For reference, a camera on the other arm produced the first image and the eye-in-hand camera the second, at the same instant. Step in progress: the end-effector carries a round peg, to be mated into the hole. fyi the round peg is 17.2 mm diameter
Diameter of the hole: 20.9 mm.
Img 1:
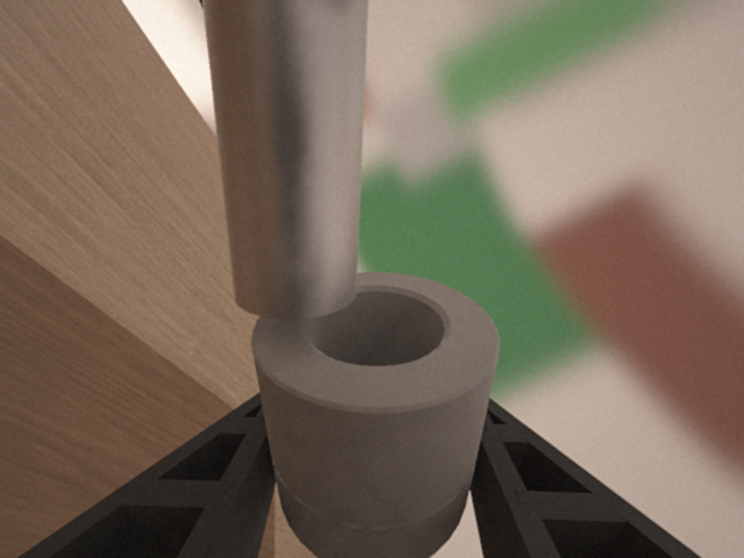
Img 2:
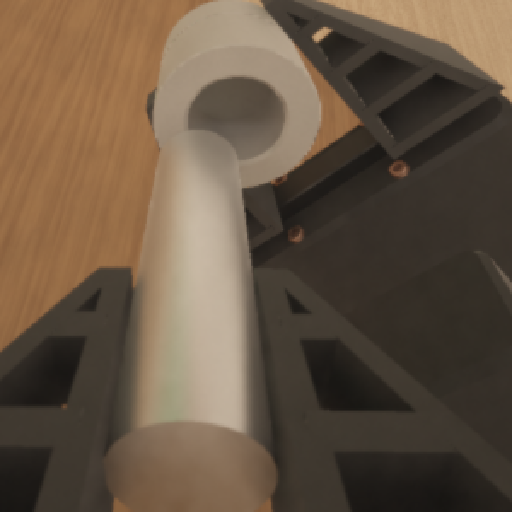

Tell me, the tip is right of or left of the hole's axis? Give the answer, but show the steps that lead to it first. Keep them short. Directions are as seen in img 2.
Tip at (197, 165), hole at (236, 123)
Gap along the axis ≈ 4.3 mm
Pushed straight in, it lands at (197, 154)
Its miss has a component of 40.2 px left
Scale that way ≈ 4.61 px/mm
Offset = 40.2 / 4.61 = 8.7 mm
Final answer: left

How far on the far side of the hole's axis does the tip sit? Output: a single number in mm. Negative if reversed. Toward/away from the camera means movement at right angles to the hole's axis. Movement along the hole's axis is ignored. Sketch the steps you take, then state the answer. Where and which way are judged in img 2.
Img 2: tip at (197, 165), hole at (236, 123)
Img 1: tip at (297, 291), hole at (375, 317)
Let g be the gap along the axis, d the offset away from img 2's camera, and s the offset to the right in img 2
s ≈ -8.7 mm
In img 2 it looks 7.8 mm out along the axis: 0.51 g + 0.85 d + 0.07 s = 7.8
In img 1 it looks 3.5 mm out along the axis: 0.85 g - 0.4 d - 0.33 s = 3.5
Solving: g = 4.2 mm, d = 7.4 mm
Final answer: +7.4

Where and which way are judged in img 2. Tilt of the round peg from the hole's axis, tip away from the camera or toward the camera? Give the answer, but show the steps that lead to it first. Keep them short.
Tip at (197, 165)
50 mm back along its center line: (191, 395)
If it were straight, that would be at (197, 416)
The difference has a component of 20.0 px toward the camera
At about 4.97 px/mm, that's 20.0 / 4.97 = 4.0 mm
Its back end leans asin(4.0 / 50) = 5° that way, so its tip points away from the camera
Final answer: away

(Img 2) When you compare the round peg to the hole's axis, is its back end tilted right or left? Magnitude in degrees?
0°
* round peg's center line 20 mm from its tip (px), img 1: (293, 143)
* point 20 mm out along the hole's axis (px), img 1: (377, 180)
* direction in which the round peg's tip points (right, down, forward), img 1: [-0.06, 0.93, 0.35]
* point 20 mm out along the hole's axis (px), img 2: (244, 181)
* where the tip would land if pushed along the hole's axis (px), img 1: (300, 316)

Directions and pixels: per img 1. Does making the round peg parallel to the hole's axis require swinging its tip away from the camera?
yes
